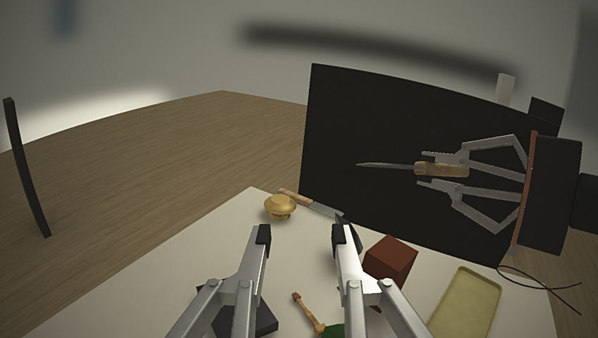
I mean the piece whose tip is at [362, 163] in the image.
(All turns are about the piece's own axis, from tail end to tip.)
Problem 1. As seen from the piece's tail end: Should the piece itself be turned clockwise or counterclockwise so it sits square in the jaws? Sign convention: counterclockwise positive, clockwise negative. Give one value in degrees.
11
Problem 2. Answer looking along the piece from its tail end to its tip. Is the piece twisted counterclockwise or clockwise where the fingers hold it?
Clockwise
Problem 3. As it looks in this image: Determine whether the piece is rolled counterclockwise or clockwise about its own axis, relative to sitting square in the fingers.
Counterclockwise
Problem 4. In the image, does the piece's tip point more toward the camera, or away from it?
Toward
